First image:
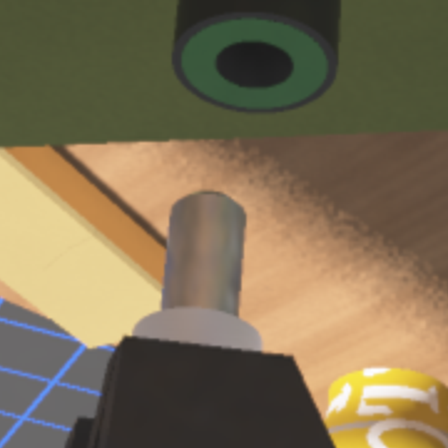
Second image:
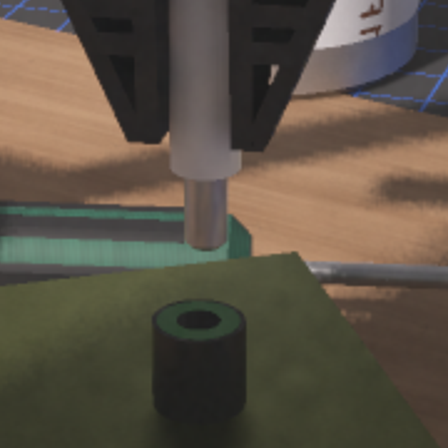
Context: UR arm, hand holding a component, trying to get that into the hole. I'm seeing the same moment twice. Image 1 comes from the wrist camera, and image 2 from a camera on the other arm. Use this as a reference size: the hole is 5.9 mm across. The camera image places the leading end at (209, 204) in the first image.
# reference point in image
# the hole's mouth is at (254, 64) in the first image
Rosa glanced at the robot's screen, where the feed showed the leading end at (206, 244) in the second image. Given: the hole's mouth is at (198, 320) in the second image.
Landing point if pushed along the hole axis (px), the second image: (206, 328)
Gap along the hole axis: 12.0 mm
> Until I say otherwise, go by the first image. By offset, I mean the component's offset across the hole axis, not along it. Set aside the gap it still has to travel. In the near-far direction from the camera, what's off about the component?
It's too far from the camera.
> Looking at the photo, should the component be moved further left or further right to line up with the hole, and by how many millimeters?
Further right, 2.4 mm
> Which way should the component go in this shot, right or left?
It should go right.
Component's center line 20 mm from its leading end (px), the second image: (205, 100)
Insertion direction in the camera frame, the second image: [0.03, 0.94, 0.34]
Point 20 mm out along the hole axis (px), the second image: (197, 180)
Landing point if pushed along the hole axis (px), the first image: (221, 69)
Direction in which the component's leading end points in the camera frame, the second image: [0.03, 0.94, 0.34]
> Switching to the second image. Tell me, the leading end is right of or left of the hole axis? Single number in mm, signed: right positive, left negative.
1.0
